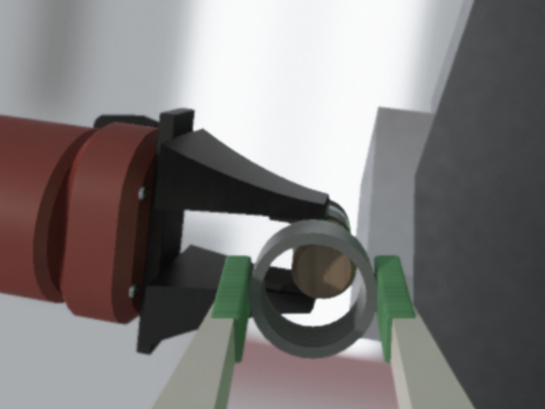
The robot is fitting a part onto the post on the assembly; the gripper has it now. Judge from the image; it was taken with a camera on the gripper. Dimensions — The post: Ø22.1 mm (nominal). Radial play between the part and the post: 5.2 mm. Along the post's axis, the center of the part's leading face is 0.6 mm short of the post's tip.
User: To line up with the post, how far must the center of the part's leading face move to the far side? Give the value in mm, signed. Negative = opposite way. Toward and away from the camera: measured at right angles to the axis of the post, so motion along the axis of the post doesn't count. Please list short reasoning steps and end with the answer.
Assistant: Leading end at [312, 278], post at [323, 269]
Gap along the axis ≈ 0.6 mm
Pushed straight on, it lands at [312, 277]
Its miss has a component of 7.4 px to the far side
Scale that way ≈ 2.94 px/mm
Offset = 7.4 / 2.94 = 2.5 mm
Answer: -2.5
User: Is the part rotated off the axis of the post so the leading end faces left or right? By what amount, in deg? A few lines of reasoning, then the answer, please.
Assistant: Leading end at [312, 278]
10 mm back along its center line: [313, 289]
If it were straight, that would be at [312, 289]
The difference has a component of 0.1 px right
At about 3.18 px/mm, that's 0.1 / 3.18 = 0.0 mm
Its tail end leans asin(0.0 / 10) = 0° that way
Answer: 0°
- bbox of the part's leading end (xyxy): [253, 220, 371, 335]
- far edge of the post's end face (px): [324, 296]
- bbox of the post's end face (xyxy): [297, 243, 350, 296]
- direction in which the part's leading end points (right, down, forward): [0.00, -0.07, 1.00]
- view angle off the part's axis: 21°
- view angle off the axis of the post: 20°
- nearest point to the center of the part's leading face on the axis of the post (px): [324, 270]
